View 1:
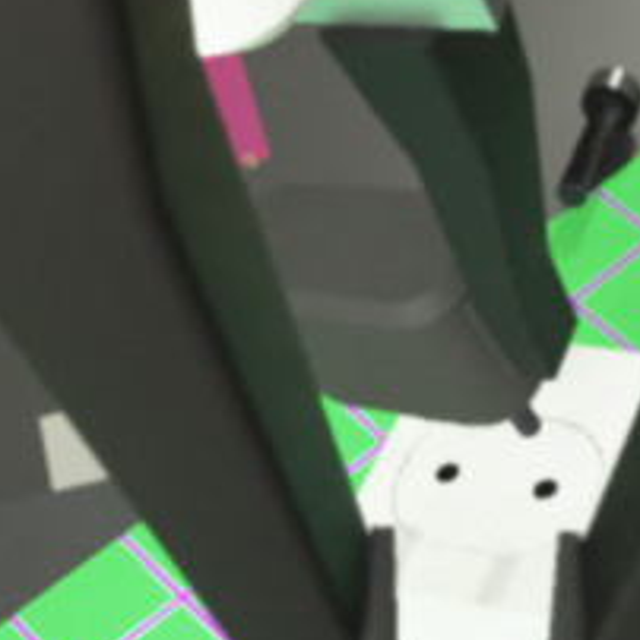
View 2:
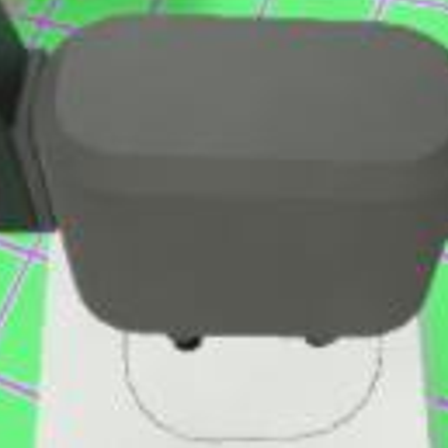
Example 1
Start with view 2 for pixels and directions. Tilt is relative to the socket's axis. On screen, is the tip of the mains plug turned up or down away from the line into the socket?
down
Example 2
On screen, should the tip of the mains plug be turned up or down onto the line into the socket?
up
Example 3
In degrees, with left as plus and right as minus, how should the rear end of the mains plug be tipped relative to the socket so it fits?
+2.1°
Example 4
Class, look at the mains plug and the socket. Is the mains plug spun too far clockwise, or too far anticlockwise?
clockwise
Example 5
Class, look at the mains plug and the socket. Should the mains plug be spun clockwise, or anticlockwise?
anticlockwise
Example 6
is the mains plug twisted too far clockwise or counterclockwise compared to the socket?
clockwise
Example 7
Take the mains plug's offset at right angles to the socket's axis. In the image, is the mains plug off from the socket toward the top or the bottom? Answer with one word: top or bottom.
bottom
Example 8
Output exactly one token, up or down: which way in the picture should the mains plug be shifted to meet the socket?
up
